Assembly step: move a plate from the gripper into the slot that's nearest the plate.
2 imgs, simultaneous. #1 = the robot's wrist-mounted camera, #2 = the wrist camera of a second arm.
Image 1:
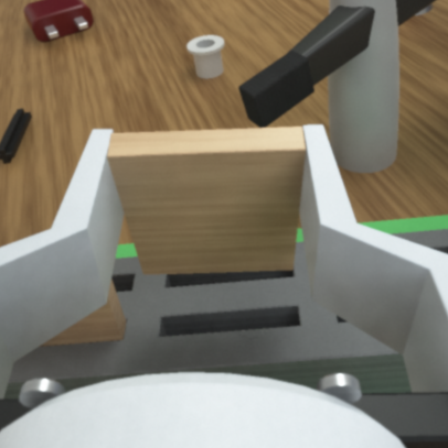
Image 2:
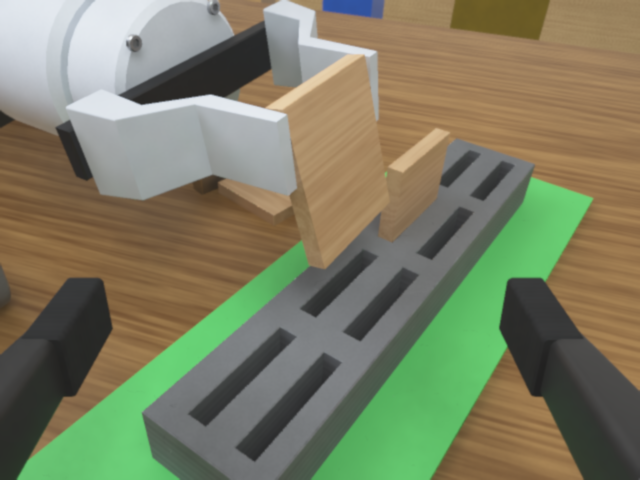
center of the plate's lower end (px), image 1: [218, 261]
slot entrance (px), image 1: [228, 320]
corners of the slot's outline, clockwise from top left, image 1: [161, 316], [297, 305], [300, 325], [158, 336]
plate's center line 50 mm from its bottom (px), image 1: [206, 144]
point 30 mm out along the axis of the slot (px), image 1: [214, 246]
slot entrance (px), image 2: [341, 280]
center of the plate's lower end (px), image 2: [351, 232]
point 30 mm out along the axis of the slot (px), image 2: [348, 209]
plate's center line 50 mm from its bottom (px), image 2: [319, 83]
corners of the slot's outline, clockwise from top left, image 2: [299, 308], [363, 248], [378, 255], [316, 317]
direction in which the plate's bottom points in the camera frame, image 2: [0.21, 0.82, 0.54]
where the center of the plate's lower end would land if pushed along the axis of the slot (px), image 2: [346, 282]
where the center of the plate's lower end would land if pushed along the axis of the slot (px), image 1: [228, 314]
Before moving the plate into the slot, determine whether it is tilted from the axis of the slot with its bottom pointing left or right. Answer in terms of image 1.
left
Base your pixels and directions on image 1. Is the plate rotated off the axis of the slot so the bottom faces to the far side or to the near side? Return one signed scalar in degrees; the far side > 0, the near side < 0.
+15
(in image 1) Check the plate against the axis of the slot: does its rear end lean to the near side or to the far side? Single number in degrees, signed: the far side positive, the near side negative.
-15
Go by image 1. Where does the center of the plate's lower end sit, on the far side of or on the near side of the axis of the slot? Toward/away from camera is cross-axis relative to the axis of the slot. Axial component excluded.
far side
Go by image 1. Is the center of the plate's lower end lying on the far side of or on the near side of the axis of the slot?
far side
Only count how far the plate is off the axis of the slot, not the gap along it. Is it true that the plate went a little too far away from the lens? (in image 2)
No
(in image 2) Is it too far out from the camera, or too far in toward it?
Too far in toward the camera, 0.9 mm.
